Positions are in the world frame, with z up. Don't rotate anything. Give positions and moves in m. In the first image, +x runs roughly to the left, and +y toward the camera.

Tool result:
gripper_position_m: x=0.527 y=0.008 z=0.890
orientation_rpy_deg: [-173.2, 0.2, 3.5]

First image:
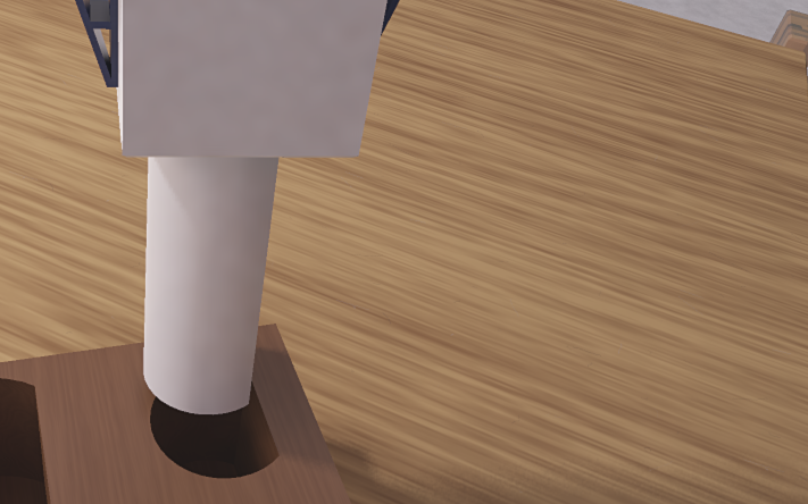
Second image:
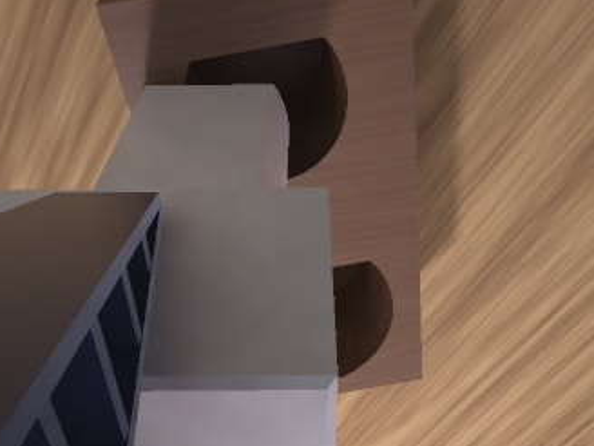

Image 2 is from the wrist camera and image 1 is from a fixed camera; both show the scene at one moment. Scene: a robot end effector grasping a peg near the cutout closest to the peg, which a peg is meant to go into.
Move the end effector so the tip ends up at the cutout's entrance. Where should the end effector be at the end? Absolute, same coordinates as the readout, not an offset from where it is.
x=0.522 y=0.022 z=0.884

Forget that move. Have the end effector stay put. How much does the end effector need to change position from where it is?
x=0.000 y=0.000 z=0.000

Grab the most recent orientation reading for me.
[-173.2, 0.2, 3.5]
